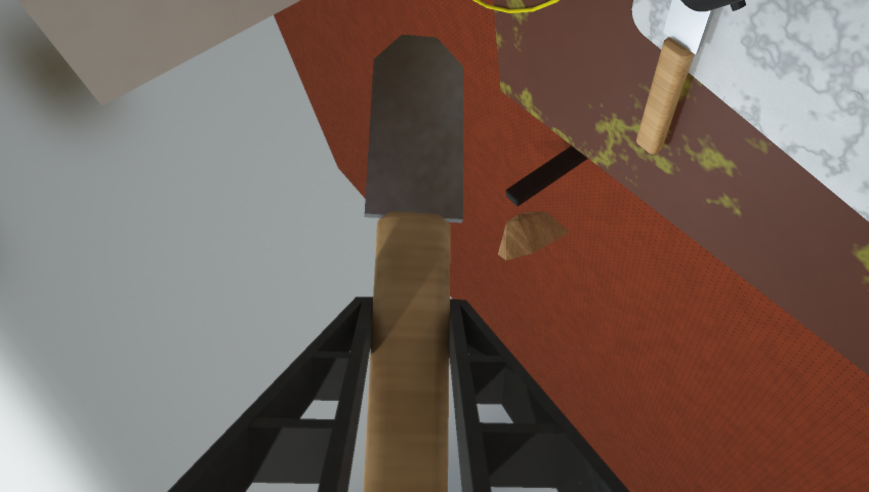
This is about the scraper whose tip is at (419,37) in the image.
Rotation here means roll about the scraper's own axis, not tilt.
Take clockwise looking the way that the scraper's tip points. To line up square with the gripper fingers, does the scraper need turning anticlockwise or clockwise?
anticlockwise
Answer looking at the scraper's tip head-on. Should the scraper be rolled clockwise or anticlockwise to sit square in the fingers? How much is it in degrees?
4.0° clockwise
